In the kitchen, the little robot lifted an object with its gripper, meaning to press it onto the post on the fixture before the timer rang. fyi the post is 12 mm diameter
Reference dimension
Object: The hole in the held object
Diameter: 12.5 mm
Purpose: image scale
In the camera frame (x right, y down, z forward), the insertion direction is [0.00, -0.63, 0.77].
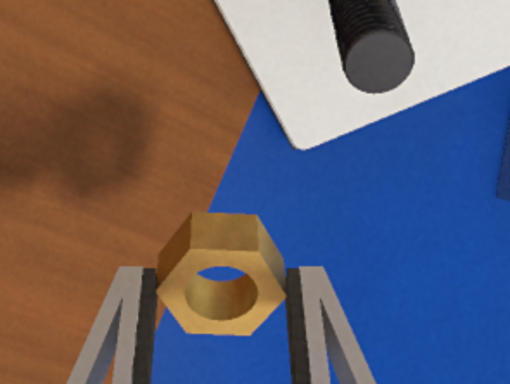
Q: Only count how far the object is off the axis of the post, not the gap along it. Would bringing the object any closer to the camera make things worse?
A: No
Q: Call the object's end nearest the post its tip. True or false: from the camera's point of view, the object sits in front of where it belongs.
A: False
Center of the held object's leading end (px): [221, 255]
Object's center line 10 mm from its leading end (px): [221, 293]
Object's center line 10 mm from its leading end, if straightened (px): [221, 293]
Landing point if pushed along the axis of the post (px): [221, 219]
